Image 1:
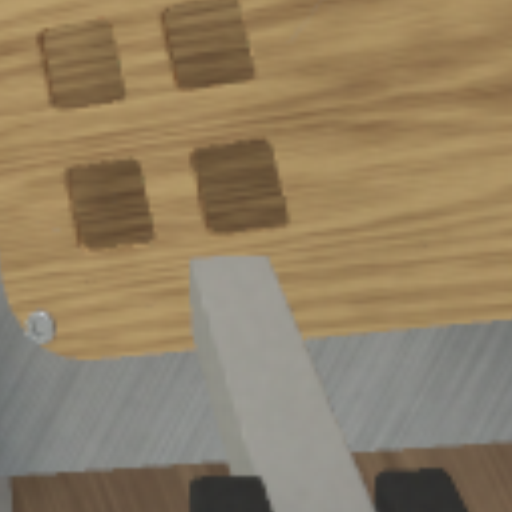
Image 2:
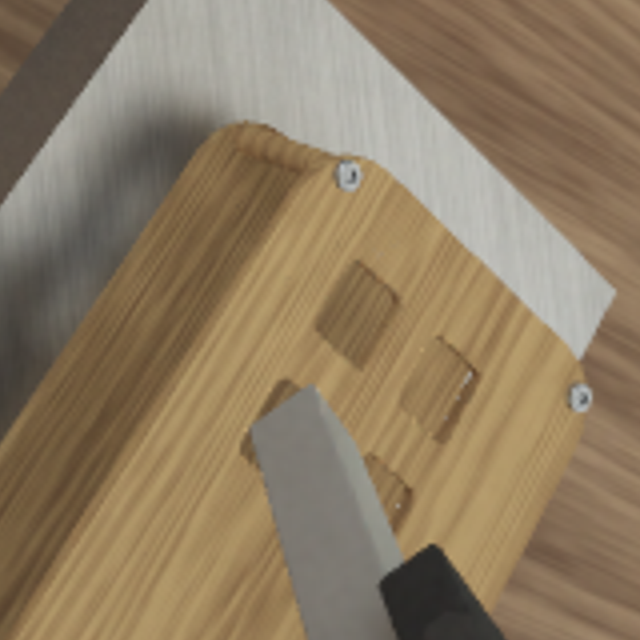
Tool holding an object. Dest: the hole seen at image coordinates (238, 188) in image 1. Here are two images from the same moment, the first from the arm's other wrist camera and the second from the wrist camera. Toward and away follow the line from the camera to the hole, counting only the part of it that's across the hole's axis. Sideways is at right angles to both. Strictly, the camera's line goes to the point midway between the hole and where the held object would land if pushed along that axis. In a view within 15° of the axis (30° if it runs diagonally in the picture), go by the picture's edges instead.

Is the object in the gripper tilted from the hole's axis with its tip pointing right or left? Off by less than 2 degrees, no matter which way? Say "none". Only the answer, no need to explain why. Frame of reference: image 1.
left

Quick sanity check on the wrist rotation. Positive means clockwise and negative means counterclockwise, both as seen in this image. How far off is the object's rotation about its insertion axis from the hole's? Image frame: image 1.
12°

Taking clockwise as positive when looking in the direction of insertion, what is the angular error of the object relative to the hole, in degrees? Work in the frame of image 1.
12°

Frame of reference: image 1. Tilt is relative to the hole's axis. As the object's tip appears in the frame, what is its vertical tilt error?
Tip tilted up

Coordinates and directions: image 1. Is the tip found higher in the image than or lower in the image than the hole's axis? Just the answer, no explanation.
lower

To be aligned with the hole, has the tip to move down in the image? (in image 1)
no
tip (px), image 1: (230, 296)
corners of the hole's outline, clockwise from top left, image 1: (188, 150), (269, 138), (290, 228), (208, 238)
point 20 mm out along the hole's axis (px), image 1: (203, 216)
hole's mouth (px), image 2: (286, 436)
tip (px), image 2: (302, 437)
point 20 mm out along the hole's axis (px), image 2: (369, 490)
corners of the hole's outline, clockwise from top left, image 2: (282, 375), (334, 421), (290, 497), (236, 451)
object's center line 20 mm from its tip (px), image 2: (330, 517)
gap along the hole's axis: 16.3 mm
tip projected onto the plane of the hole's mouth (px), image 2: (238, 396)
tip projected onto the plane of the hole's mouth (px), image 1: (257, 267)
